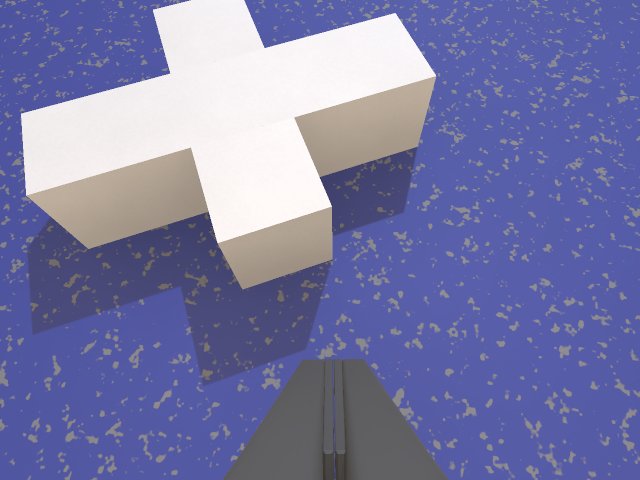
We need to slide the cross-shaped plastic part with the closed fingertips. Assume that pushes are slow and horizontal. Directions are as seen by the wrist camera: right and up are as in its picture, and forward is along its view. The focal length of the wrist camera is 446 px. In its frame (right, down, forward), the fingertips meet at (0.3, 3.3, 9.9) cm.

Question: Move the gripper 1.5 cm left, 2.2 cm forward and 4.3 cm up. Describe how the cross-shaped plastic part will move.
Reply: It slides along with almost no turn.

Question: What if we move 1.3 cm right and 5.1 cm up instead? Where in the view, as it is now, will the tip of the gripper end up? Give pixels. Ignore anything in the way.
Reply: (394, 158)
